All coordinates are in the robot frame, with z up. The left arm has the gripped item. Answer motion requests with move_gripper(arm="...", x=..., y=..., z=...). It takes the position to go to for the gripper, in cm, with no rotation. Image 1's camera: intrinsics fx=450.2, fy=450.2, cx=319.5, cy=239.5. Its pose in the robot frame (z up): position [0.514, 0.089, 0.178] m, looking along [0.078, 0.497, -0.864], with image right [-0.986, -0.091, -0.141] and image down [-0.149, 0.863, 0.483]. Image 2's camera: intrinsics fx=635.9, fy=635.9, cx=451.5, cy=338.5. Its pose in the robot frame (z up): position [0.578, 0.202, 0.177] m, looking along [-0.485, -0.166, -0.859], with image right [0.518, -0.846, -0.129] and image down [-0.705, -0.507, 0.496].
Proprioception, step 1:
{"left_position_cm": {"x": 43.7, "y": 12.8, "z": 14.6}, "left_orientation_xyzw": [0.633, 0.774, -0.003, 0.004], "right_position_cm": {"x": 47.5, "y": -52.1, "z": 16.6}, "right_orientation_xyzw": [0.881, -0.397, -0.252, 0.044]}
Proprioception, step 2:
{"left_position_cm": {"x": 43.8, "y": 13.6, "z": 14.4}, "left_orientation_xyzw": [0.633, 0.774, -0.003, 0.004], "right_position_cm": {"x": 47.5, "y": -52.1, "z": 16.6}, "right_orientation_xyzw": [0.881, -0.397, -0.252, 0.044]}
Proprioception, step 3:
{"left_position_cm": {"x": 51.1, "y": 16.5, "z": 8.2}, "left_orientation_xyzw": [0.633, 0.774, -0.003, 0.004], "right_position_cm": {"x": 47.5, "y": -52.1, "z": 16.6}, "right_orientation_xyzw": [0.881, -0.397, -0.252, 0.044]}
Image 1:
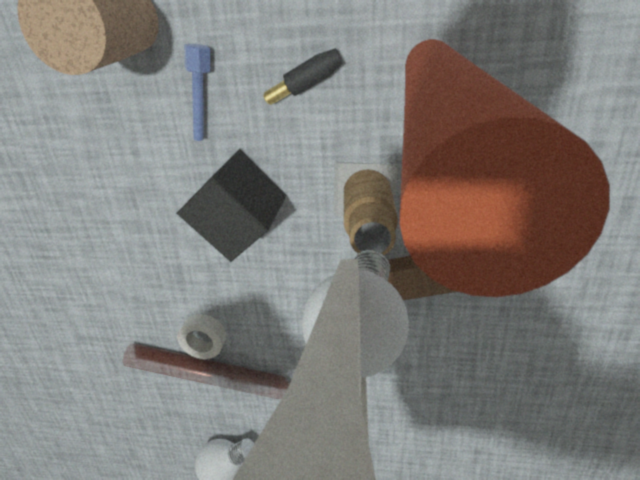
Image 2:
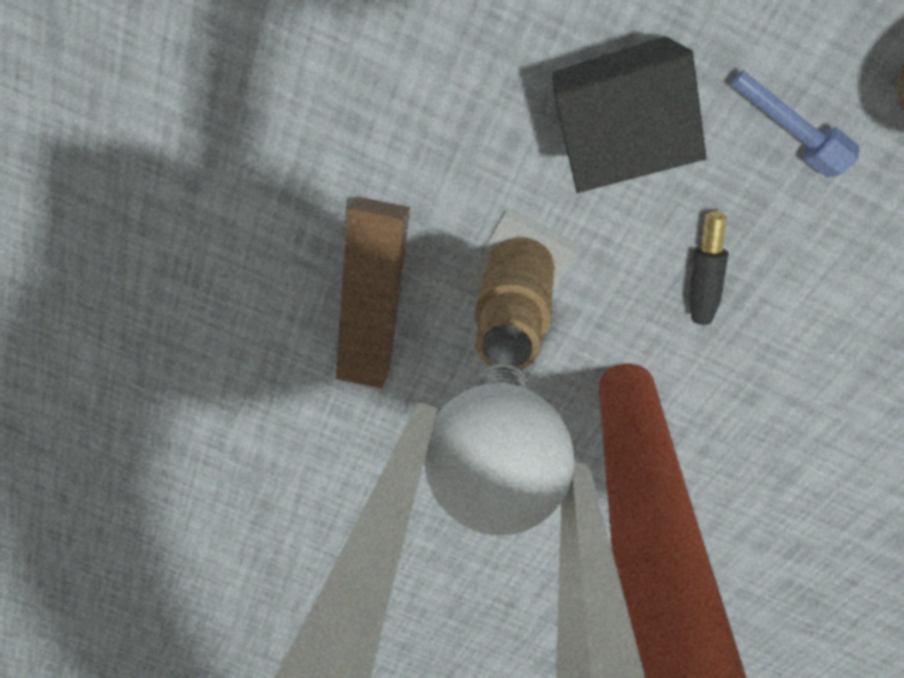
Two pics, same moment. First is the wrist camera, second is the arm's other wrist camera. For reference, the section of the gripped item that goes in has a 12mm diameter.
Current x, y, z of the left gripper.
{"x": 51.1, "y": 16.5, "z": 8.2}
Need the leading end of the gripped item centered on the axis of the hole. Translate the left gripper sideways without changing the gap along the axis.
move_gripper(arm="left", x=51.0, y=16.5, z=8.2)
